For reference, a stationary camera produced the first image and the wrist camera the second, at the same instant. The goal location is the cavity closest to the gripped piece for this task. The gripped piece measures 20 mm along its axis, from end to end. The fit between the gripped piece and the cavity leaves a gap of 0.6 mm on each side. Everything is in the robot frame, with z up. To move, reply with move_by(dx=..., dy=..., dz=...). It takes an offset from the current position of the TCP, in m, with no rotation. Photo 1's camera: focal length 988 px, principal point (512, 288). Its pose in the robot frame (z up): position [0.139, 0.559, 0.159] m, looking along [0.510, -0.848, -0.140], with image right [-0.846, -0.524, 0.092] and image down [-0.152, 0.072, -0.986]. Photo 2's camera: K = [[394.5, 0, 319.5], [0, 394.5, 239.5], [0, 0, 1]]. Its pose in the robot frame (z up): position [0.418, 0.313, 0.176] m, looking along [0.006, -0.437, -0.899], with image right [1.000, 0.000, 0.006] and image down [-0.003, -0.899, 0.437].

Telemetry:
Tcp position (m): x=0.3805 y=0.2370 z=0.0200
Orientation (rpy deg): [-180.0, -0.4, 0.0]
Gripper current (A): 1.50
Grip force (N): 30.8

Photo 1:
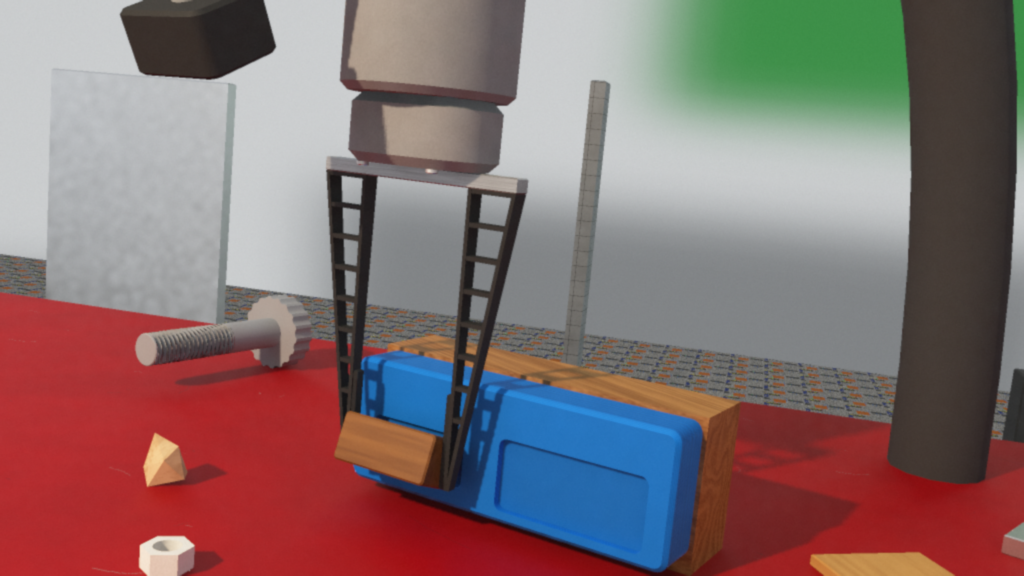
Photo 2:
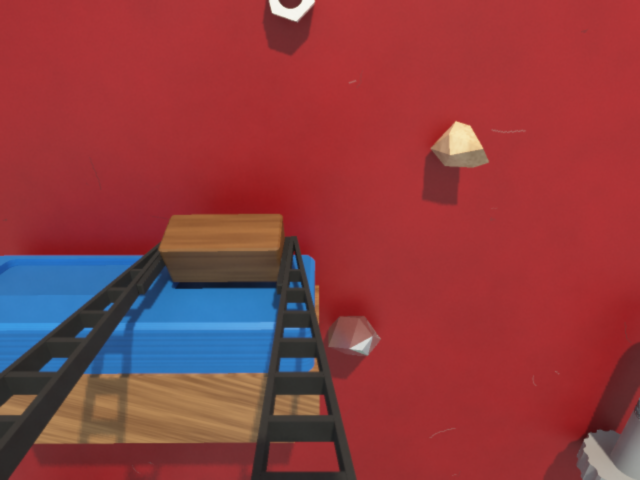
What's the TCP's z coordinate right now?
0.0200 m
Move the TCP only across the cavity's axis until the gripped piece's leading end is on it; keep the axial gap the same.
move_by(dx=0.0000, dy=0.0000, dz=0.0001)
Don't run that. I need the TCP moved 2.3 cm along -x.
move_by(dx=-0.0230, dy=0.0000, dz=0.0000)
